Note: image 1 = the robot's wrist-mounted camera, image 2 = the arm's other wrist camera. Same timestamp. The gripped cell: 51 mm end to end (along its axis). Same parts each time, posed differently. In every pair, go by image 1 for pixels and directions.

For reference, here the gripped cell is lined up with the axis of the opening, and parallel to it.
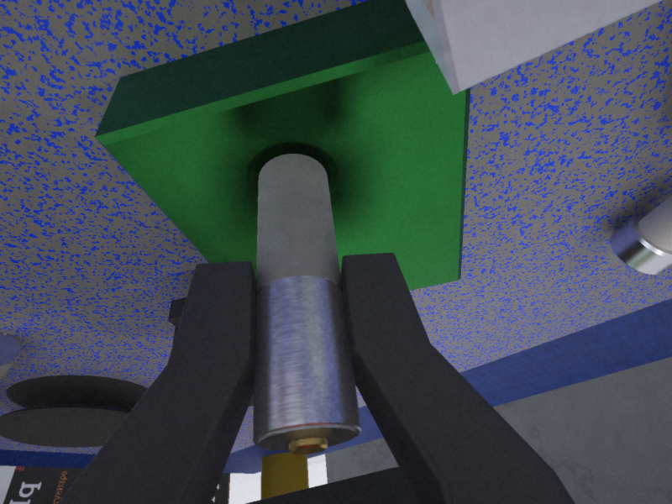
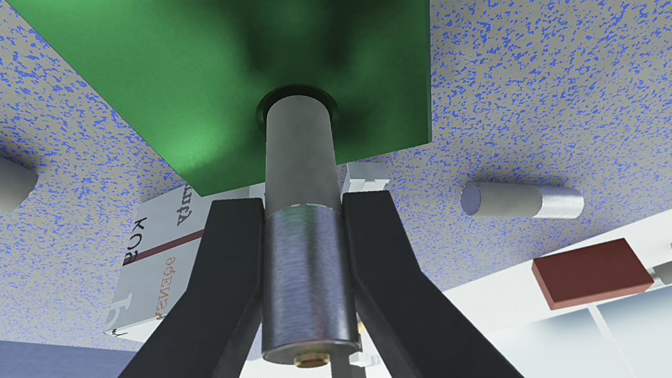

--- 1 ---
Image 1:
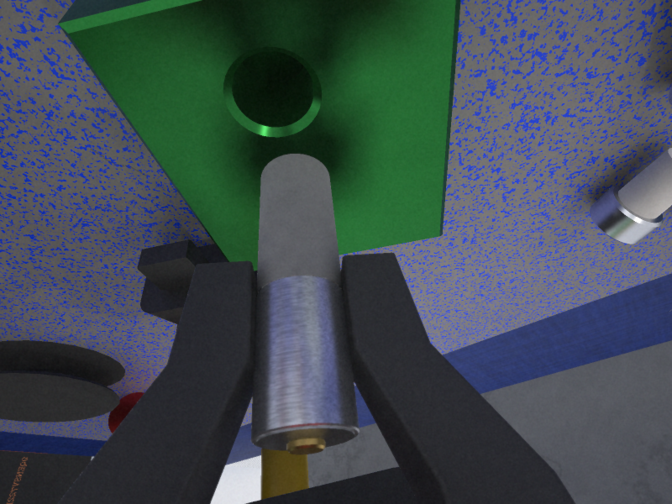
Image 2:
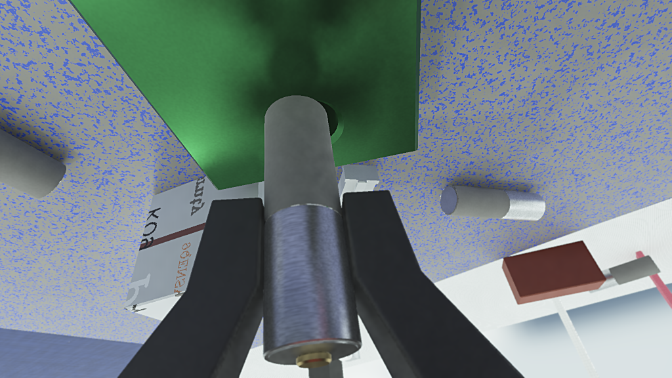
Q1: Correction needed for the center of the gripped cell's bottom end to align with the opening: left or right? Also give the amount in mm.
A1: Left, 3.9 mm
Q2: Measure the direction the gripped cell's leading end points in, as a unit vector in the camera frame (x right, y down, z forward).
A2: [-0.09, -0.80, 0.60]
